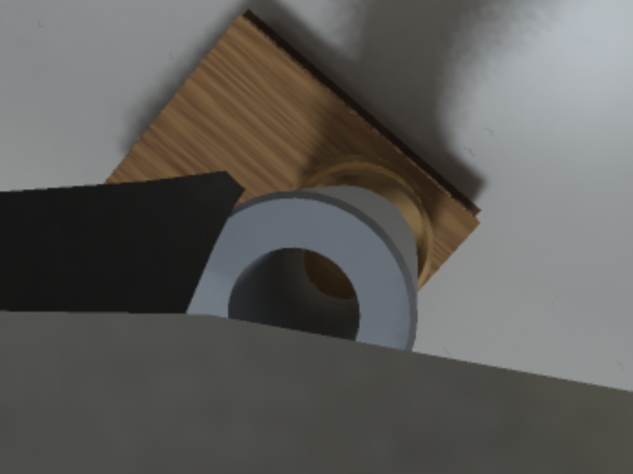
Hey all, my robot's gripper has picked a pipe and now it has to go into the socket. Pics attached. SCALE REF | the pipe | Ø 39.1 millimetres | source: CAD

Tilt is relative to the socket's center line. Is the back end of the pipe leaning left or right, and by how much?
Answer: Left, 5°

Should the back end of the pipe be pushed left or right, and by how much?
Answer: Right, 5°

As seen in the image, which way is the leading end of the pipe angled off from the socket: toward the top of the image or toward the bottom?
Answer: bottom

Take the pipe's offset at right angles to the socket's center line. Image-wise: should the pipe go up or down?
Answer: Down

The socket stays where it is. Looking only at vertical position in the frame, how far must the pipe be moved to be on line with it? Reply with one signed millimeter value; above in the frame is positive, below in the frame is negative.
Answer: -1.0 mm

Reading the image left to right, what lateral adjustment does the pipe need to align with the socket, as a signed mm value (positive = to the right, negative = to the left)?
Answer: +3.3 mm

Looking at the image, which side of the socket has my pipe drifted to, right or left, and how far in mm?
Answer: Left, 3.3 mm

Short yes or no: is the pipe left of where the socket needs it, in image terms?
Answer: Yes
